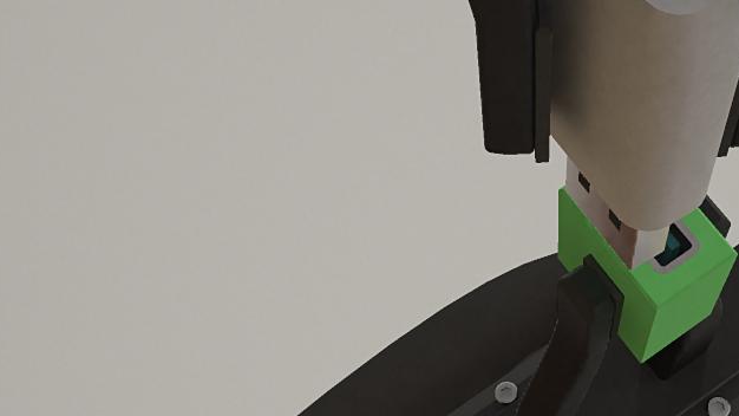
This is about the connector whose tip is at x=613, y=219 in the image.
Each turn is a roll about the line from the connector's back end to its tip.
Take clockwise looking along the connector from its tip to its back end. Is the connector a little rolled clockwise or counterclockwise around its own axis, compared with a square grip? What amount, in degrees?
Clockwise, 31°

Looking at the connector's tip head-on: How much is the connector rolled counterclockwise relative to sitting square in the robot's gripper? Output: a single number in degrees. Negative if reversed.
-31

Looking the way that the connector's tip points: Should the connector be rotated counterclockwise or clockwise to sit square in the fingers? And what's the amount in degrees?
Clockwise, 31°
